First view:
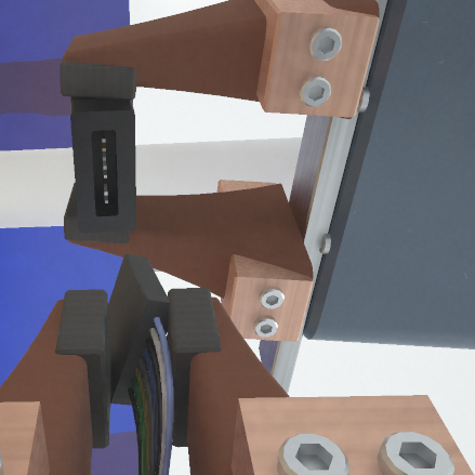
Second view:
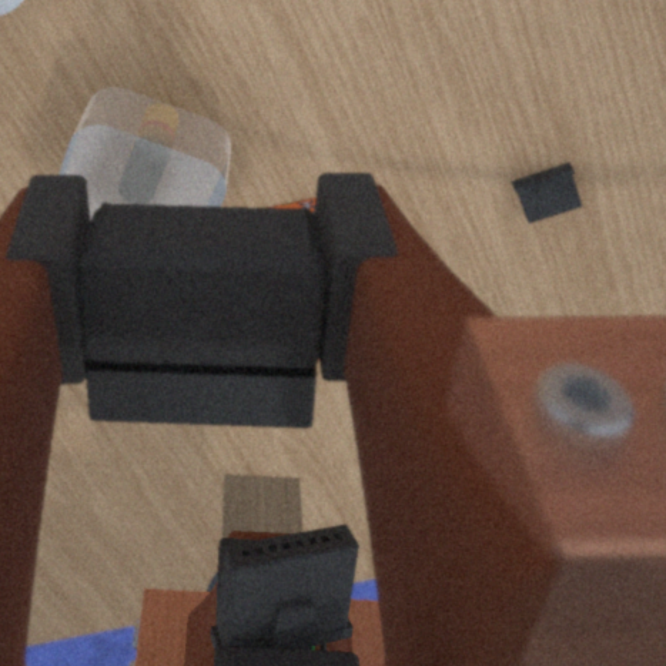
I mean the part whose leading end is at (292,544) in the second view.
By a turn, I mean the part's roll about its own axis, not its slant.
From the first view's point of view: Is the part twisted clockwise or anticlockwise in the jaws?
Clockwise

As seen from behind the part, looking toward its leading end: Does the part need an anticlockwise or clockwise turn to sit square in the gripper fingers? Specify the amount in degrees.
Anticlockwise, 18 degrees

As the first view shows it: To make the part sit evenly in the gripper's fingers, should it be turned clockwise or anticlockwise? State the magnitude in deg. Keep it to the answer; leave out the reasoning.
Anticlockwise, 18 degrees

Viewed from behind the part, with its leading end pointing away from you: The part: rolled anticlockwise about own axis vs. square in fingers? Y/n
No

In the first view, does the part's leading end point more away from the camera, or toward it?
Away

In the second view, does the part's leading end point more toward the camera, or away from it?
Toward
